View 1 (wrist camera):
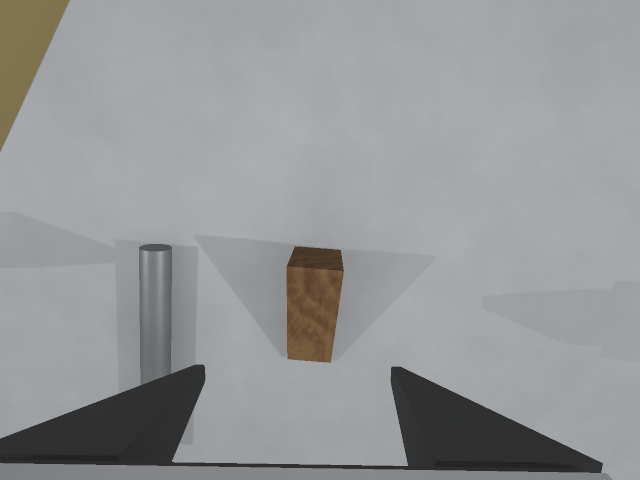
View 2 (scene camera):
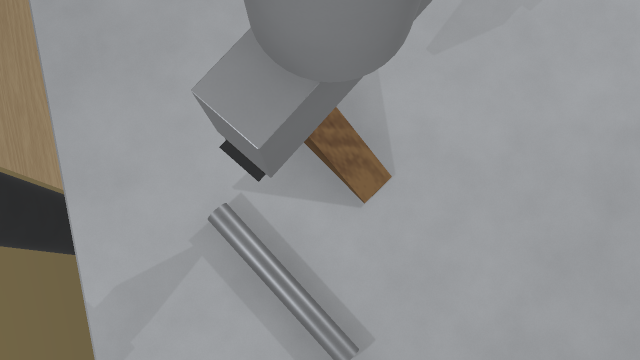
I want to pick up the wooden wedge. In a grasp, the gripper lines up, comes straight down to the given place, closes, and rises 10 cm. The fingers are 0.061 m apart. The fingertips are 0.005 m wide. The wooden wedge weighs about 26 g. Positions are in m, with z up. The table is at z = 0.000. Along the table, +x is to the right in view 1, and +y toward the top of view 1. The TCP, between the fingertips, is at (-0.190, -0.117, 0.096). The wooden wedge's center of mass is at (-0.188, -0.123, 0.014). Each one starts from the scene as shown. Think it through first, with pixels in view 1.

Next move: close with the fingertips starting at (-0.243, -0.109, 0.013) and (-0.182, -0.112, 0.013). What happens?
Open fingertips: (215, 272) and (325, 278)
Their height above the table: 0.013 m
Way in: a finger hits the wooden wedge at (329, 289).
Answer: A finger hits the wooden wedge on the way in.

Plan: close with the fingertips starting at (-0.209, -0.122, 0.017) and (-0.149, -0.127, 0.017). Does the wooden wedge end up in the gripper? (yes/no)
Open fingertips: (274, 297) and (386, 307)
Their height above the table: 0.017 m
Way in: clear.
The fingers overlap it by 0.012 m from their tips.
Width at the pads: 0.026 m
Once gripped, the pads press on it head-on.
Weight: about 26 g
Center of mass: (313, 297), 0.001 m horizontally from the middle of where it's gripped
The pads can hold that.
Answer: yes
